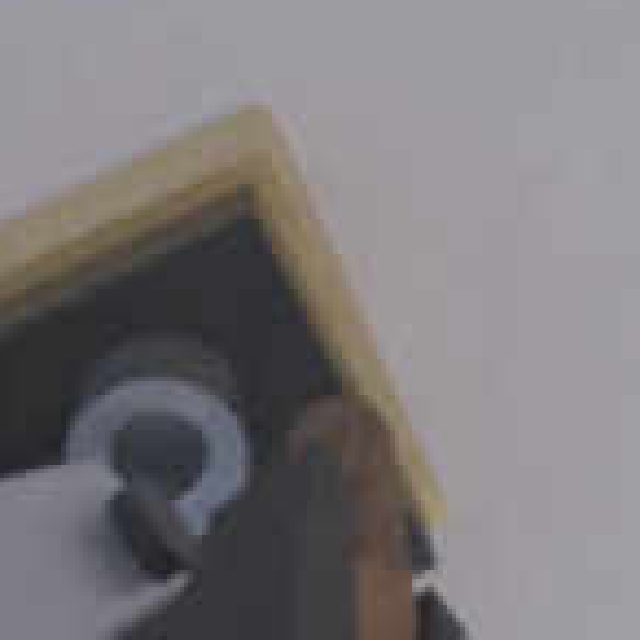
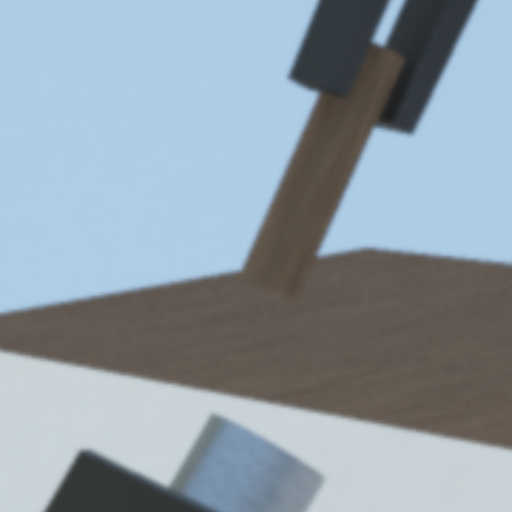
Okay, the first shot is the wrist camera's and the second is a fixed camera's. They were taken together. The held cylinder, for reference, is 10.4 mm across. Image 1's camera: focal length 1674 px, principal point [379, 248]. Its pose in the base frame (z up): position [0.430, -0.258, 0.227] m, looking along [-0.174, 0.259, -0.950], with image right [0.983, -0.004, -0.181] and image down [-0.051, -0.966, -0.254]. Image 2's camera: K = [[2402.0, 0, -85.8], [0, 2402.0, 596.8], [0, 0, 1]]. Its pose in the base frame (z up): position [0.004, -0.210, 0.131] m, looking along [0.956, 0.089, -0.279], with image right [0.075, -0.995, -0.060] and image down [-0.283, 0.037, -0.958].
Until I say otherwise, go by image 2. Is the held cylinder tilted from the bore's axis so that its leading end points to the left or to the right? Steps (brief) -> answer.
Leading end at [267, 289]
30 mm back along its center line: [343, 117]
If it were straight, that would be at [361, 128]
The difference has a component of 21.2 px to the left
At about 6.17 px/mm, that's 21.2 / 6.17 = 3.4 mm
Its back end leans asin(3.4 / 30) = 7° that way, so its leading end points to the right
Final answer: Right

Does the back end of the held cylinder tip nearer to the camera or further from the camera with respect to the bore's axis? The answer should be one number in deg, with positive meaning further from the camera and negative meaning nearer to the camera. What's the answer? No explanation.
-3

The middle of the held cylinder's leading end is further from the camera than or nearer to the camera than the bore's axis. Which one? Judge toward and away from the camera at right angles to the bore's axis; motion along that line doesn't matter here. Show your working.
Image 2: leading end at [267, 289], bore at [268, 446]
Image 1: leading end at [341, 447], bore at [157, 463]
Let g be the gap along the axis, d the offset away from image 2's camera, and s the offset to the right in image 2
s ≈ -12.8 mm
In image 2 it looks 22.0 mm out along the axis: 1.0 g - 0.07 d = 22.0
In image 1 it looks 17.8 mm across the axis (right is positive): 1.0 d + 0.08 s = 17.8
Solving: g = 23.3 mm, d = 18.8 mm
Final answer: Further
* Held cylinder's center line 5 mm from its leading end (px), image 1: [342, 463]
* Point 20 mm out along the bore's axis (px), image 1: [148, 546]
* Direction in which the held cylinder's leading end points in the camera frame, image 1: [-0.03, -0.19, 0.98]
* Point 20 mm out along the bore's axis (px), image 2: [334, 334]
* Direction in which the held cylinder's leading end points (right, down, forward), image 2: [-0.39, 0.91, 0.10]
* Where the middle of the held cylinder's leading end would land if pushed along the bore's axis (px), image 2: [194, 413]
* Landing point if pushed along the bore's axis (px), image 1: [329, 361]

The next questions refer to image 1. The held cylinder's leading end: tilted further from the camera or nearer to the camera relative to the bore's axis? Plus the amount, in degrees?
Further, 7°

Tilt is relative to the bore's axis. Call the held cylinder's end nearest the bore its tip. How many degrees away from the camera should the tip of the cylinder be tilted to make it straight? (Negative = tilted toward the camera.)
-7°
